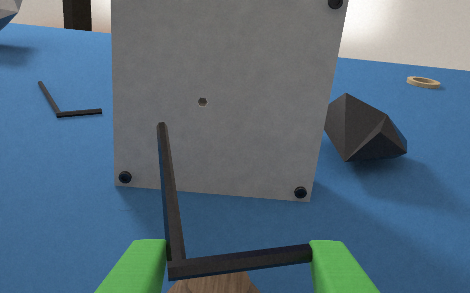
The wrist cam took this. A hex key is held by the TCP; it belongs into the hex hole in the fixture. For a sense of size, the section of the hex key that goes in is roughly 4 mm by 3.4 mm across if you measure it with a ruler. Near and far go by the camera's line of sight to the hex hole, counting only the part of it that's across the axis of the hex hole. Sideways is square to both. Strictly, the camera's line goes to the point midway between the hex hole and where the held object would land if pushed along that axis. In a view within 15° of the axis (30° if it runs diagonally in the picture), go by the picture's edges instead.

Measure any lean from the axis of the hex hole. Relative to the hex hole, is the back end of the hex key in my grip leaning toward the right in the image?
Yes
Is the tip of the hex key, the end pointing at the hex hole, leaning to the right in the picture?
No
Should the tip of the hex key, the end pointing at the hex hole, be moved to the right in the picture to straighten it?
Yes
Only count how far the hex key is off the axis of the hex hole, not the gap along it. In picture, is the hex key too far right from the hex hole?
No
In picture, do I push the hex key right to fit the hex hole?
Yes
